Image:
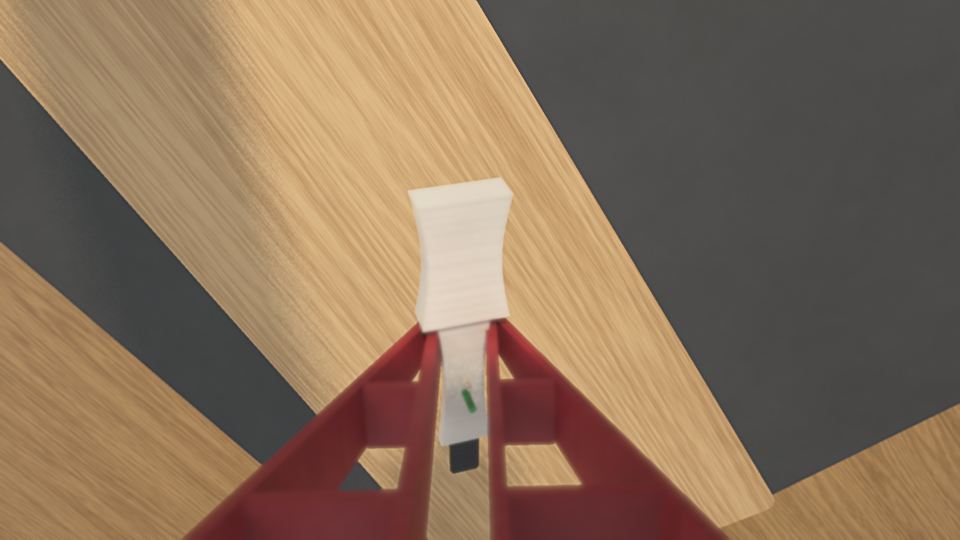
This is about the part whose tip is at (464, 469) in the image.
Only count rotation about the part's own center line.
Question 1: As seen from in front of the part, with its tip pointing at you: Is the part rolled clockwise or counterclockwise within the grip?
Clockwise
